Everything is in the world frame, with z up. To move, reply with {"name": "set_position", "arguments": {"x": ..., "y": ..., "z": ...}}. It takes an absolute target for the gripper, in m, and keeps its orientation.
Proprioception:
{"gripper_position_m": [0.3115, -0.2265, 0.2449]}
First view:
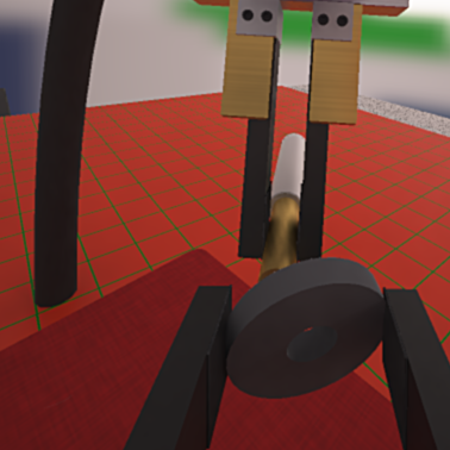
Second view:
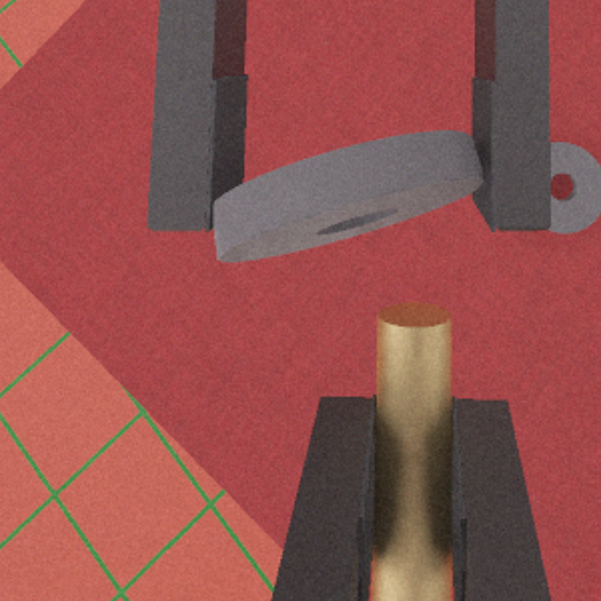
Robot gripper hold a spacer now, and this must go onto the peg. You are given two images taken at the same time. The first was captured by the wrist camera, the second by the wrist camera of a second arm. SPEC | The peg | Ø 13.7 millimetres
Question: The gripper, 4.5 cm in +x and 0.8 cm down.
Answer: {"name": "set_position", "arguments": {"x": 0.3565, "y": -0.2265, "z": 0.2369}}
